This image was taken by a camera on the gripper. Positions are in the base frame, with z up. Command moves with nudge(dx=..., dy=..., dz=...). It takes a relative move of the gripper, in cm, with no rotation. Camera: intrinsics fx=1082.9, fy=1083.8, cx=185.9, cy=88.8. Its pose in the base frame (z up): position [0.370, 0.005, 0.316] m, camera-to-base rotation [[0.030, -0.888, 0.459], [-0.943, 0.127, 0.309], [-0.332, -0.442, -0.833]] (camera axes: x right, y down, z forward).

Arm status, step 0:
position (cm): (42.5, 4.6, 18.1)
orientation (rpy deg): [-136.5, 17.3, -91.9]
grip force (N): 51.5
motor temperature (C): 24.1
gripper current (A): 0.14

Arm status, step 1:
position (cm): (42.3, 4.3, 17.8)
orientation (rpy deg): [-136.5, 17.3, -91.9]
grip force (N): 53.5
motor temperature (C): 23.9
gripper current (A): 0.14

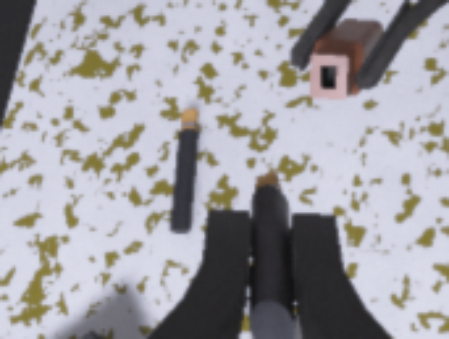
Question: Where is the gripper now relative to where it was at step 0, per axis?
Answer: (-0.2, -0.3, -0.3)

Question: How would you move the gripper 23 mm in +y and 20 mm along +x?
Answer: nudge(dx=2.0, dy=2.3, dz=0.0)

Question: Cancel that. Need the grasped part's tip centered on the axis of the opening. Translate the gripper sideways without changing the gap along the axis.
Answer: nudge(dx=0.3, dy=0.5, dz=0.2)
